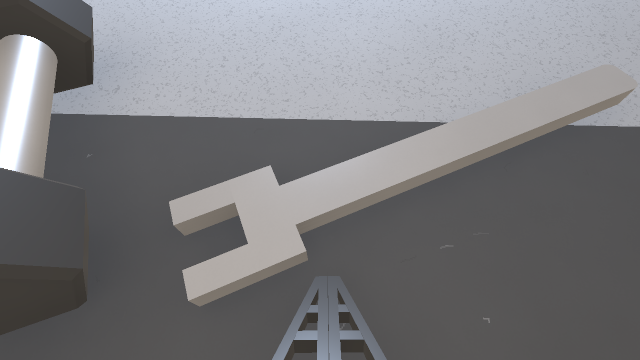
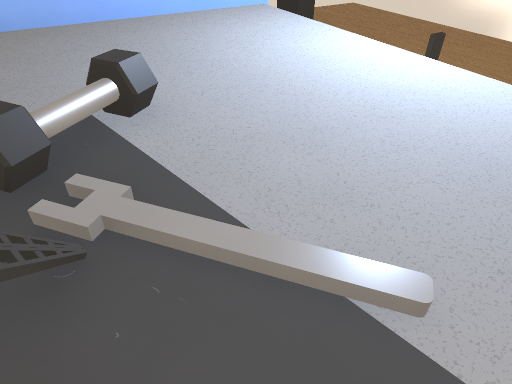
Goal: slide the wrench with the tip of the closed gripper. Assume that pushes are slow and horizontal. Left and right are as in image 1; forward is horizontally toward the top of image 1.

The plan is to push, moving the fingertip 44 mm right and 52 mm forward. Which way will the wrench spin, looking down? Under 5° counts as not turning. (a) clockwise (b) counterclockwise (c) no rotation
c
